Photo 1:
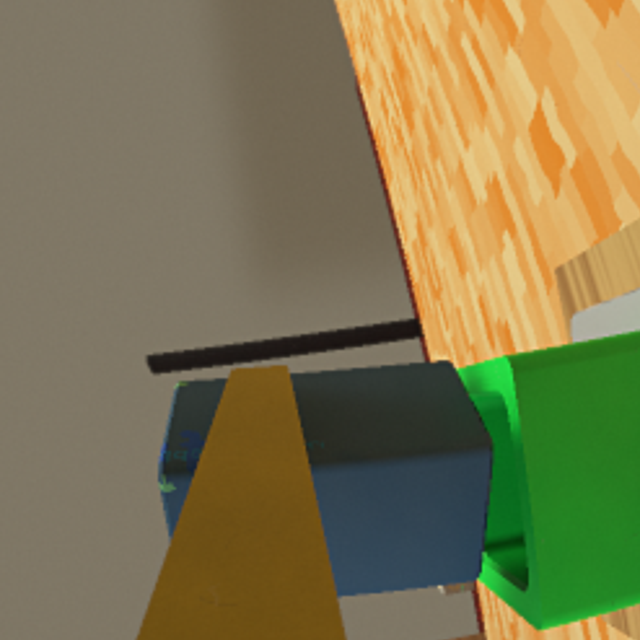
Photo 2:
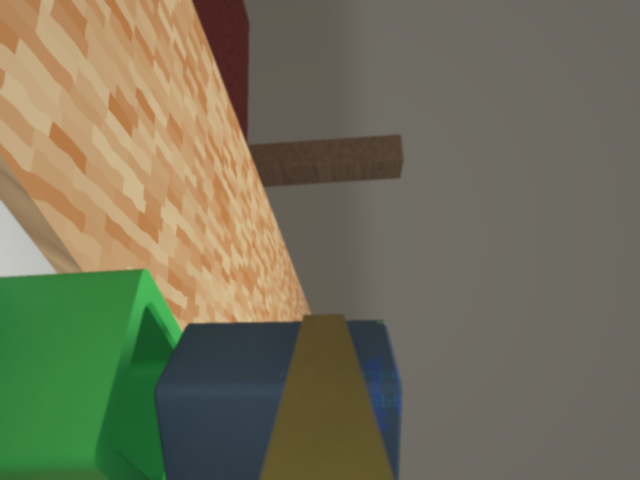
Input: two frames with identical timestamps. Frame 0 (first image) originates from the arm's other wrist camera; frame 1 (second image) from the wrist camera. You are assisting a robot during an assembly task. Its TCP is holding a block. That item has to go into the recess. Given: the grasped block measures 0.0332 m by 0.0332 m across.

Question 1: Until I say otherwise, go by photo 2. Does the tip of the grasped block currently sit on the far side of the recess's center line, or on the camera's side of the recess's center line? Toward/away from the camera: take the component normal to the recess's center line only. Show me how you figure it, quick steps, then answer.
Photo 2: leading end at (178, 405), recess at (156, 396)
Photo 1: leading end at (466, 467), recess at (491, 485)
Let g be the gap along the axis, d the offset away from photo 2's camera, and s the offset downward in photo 2
s ≈ 2.7 mm
In photo 2 it looks 5.6 mm out along the axis: 0.94 g + 0.35 d = 5.6
In photo 1 it looks -4.4 mm across the axis (down is positive): -0.96 d - 0.27 s = -4.4
Solving: g = 4.5 mm, d = 3.8 mm
=> far side
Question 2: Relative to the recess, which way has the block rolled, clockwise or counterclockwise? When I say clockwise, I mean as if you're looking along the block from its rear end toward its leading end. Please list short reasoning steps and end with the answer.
Across its leading end, its midline runs from (172, 353) to (184, 454)
Matched to the recess, that would run from (163, 378) to (191, 428)
So it's rolled about 31° clockwise
=> clockwise
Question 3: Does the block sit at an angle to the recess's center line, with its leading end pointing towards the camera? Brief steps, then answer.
If it were straight, the block would be seen about 72° from end-on
It's seen about 75° from end-on
Its rear end leans 75 - 72 = 3° away from the camera, so its leading end points towards the camera
=> yes
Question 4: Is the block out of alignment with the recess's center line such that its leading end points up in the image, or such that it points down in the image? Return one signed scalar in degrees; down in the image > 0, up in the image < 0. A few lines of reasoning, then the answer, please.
Leading end at (178, 405)
50 mm back along its center line: (369, 402)
If it were straight, that would be at (369, 397)
The difference has a component of 5.2 px down in the image
At about 4.04 px/mm, that's 5.2 / 4.04 = 1.3 mm
Its rear end leans asin(1.3 / 50) = 1° that way, so its leading end points up in the image
=> -1
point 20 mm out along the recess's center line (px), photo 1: (391, 503)
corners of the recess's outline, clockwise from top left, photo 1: (458, 399), (504, 394), (528, 591), (479, 555)
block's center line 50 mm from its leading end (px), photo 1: (208, 489)
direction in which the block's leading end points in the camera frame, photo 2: [-1.00, 0.02, 0.00]
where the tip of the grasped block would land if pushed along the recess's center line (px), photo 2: (161, 406)
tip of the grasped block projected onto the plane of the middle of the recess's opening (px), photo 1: (489, 463)
